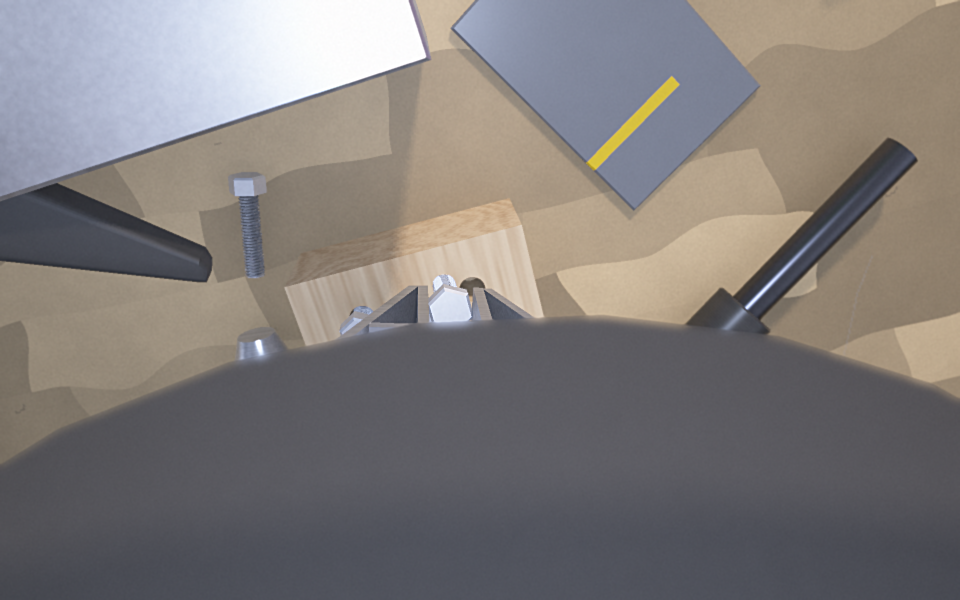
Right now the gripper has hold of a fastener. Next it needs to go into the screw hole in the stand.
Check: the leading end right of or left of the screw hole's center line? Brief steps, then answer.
Leading end at (443, 285), screw hole at (472, 289)
Gap along the axis ≈ 11.8 mm
Pushed straight in, it lands at (442, 267)
Its miss has a component of 26.7 px left
Scale that way ≈ 4.34 px/mm
Offset = 26.7 / 4.34 = 6.2 mm
Final answer: left

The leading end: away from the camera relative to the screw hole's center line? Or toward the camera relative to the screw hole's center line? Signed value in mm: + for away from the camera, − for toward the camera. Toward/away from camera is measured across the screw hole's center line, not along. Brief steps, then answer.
Leading end at (443, 285), screw hole at (472, 289)
Gap along the axis ≈ 11.8 mm
Pushed straight in, it lands at (442, 267)
Its miss has a component of 25.3 px toward the camera
Scale that way ≈ 4.1 px/mm
Offset = 25.3 / 4.1 = 6.2 mm
Final answer: -6.2

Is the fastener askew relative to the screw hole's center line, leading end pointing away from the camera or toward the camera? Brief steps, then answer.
If it were straight, the fastener would be seen about 20° from end-on
It's seen about 11° from end-on
Its back end leans 20 - 11 = 9° toward the camera, so its leading end points away from the camera
Final answer: away

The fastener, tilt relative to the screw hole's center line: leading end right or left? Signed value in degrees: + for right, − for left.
-2
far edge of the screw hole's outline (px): (473, 301)
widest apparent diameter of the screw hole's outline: 26 px
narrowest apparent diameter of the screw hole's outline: 25 px
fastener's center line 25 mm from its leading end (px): (450, 310)
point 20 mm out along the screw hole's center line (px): (478, 322)
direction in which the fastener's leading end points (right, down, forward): [-0.09, -0.20, 0.97]
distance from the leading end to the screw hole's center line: 8.7 mm
